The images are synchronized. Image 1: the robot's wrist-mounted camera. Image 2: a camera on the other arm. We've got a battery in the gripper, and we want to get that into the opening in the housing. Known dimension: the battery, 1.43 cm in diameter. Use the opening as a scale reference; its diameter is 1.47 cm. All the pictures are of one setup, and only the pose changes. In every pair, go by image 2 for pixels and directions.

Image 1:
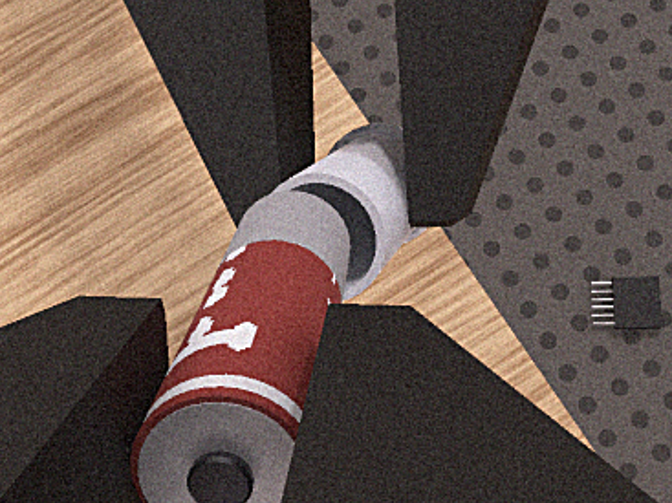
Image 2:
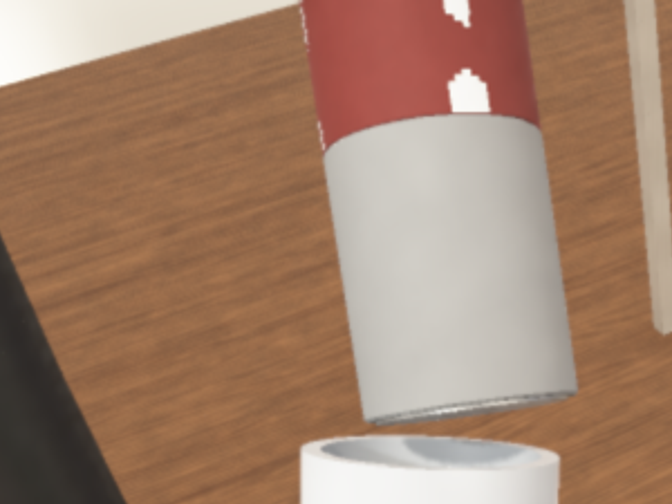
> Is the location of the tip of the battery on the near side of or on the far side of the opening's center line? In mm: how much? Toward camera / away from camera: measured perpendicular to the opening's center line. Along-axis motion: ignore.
Near side, 0.5 mm
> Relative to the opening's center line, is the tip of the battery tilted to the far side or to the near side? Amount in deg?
Near side, 8°
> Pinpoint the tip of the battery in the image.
[473, 412]
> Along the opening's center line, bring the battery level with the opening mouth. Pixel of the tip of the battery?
[471, 453]

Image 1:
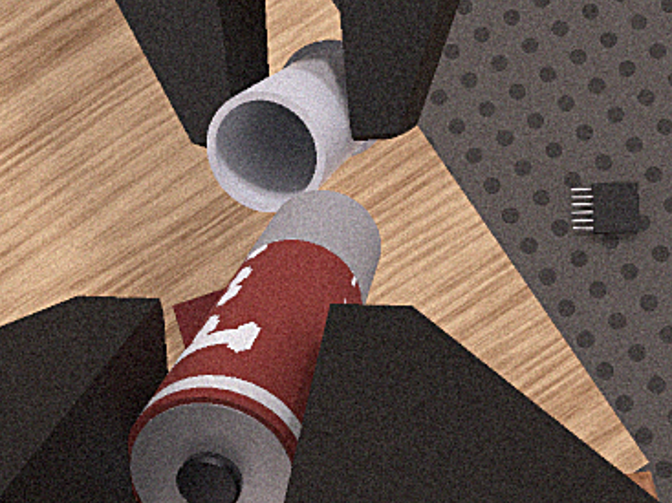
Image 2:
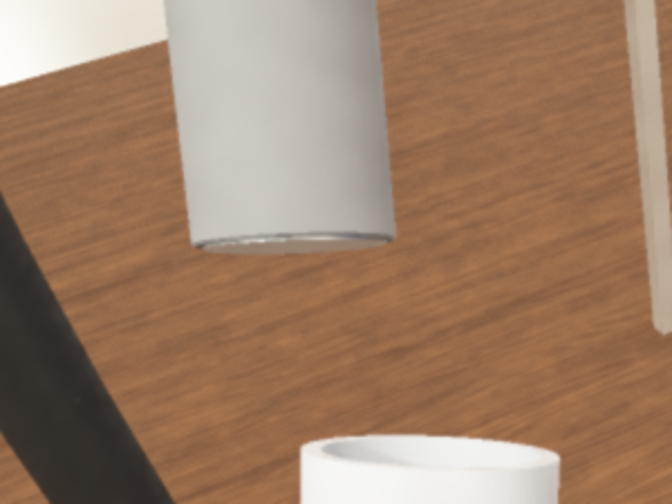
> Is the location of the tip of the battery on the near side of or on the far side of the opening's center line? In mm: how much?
Far side, 10.5 mm
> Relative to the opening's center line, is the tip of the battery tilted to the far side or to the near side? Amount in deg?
Near side, 2°
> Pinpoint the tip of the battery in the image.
[296, 247]
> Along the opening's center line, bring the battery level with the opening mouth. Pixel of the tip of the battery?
[296, 429]

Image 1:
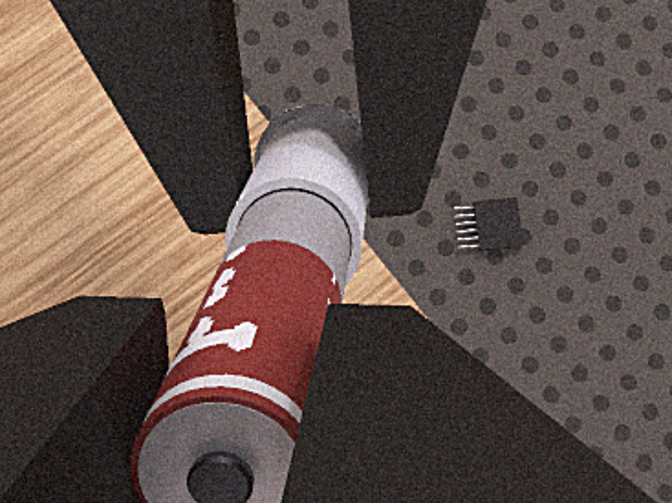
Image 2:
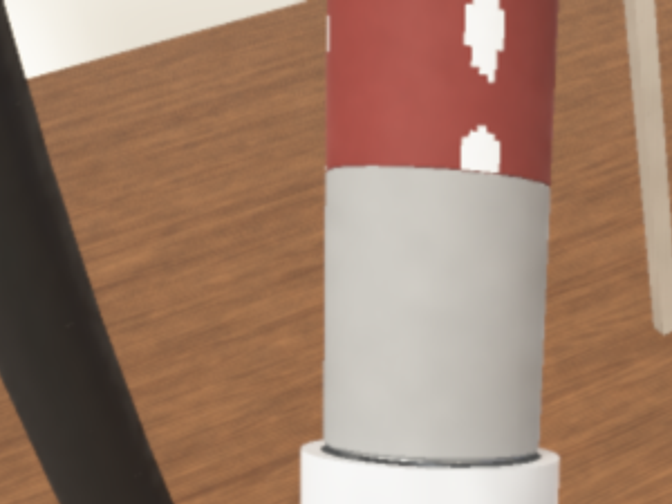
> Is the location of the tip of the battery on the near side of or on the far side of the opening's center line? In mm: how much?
0.0 mm
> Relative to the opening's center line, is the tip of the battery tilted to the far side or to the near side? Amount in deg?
0°
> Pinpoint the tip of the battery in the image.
[432, 449]
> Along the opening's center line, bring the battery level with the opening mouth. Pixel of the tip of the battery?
[432, 451]

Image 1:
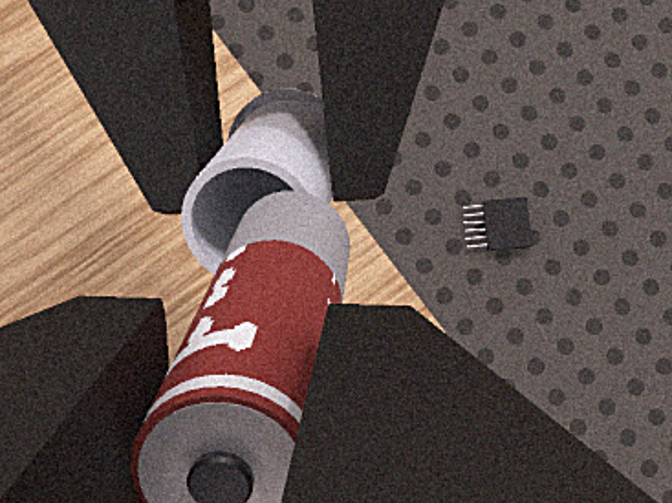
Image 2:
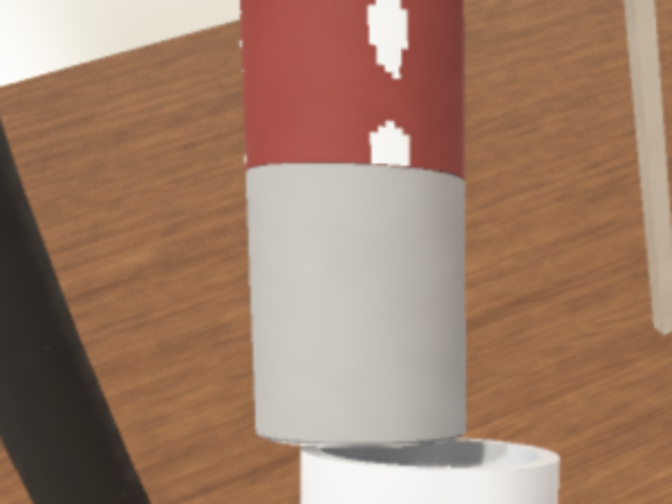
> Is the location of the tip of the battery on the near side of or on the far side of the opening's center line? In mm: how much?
Far side, 3.7 mm
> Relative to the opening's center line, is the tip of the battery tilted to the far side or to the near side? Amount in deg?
Near side, 1°
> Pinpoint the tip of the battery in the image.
[362, 436]
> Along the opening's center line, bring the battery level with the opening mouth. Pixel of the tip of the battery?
[362, 442]
